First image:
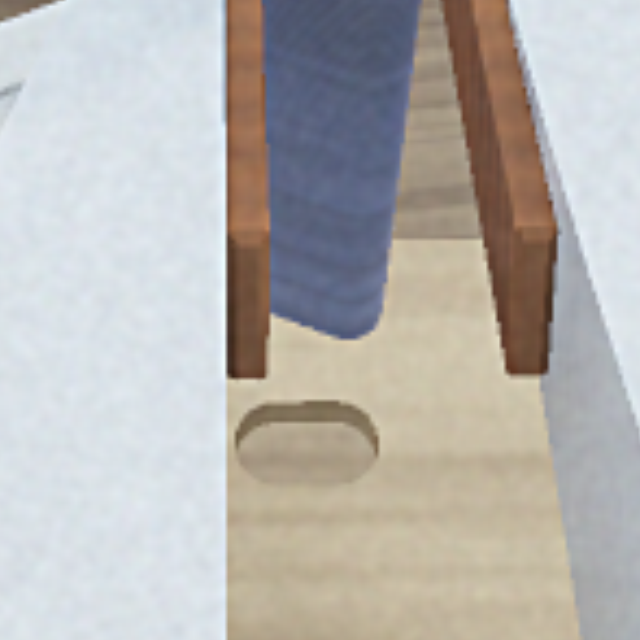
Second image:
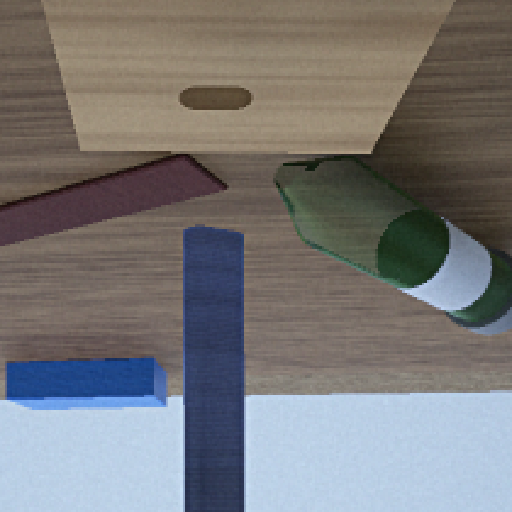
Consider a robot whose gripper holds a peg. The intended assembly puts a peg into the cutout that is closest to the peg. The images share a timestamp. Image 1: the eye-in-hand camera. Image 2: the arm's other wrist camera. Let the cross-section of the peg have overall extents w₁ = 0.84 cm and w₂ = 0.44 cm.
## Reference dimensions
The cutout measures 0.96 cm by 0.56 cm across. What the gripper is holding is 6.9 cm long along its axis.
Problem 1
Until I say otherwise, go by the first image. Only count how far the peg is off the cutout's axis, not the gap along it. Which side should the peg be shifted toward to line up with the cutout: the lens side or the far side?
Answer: the lens side

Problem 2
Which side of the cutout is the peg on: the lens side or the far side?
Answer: the far side

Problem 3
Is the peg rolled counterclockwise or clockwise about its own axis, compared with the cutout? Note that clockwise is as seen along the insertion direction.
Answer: clockwise
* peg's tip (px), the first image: (316, 294)
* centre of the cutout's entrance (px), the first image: (306, 442)
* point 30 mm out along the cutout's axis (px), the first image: (321, 234)
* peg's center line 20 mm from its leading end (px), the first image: (327, 131)
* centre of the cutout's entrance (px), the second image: (215, 98)
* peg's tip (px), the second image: (213, 234)
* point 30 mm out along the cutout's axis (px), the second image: (216, 329)
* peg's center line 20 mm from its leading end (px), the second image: (214, 385)
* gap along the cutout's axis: 16.7 mm
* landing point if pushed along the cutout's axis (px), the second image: (213, 109)
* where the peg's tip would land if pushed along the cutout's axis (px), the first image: (308, 404)
